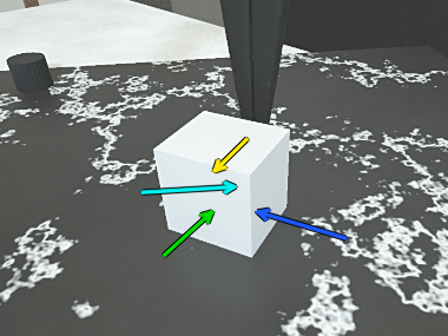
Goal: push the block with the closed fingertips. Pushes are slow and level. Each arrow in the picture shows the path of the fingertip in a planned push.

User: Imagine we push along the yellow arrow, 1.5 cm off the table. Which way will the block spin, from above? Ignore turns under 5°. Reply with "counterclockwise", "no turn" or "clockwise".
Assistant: counterclockwise
